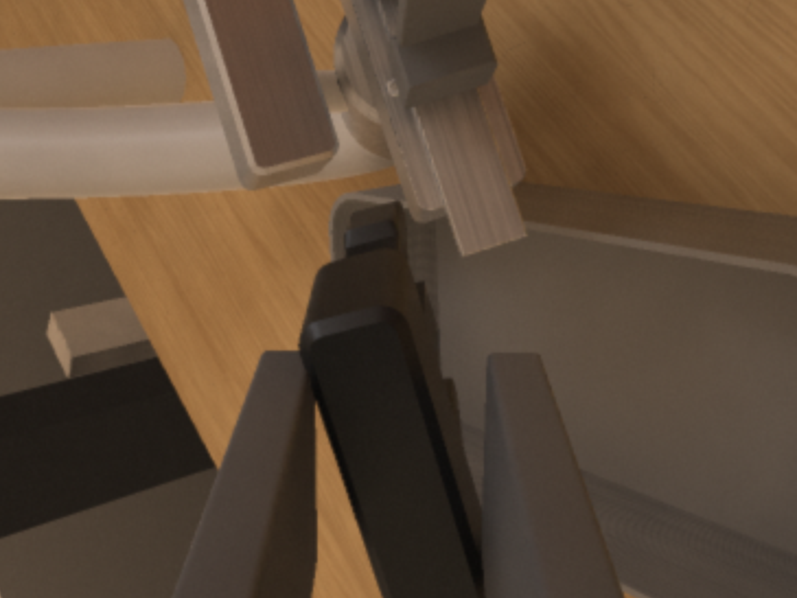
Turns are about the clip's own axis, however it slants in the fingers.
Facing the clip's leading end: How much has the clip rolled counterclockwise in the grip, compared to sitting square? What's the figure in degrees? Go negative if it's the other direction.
-16
